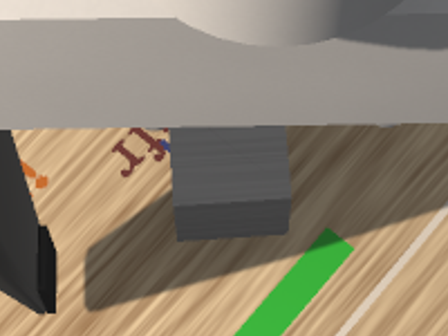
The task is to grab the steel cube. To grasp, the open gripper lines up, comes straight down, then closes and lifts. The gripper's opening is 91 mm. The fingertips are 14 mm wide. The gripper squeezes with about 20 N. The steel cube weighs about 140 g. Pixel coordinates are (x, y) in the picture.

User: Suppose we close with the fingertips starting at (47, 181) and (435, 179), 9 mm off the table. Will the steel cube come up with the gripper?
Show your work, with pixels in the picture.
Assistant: Way in: clear.
The fingers overlap it by 17 mm from their tips.
Width at the pads: 26 mm
Once gripped, the pads press on it head-on.
Weight: about 140 g
Center of mass: (228, 166), 2 mm horizontally from the middle of where it's gripped
The pads can hold that.
Answer: Yes.
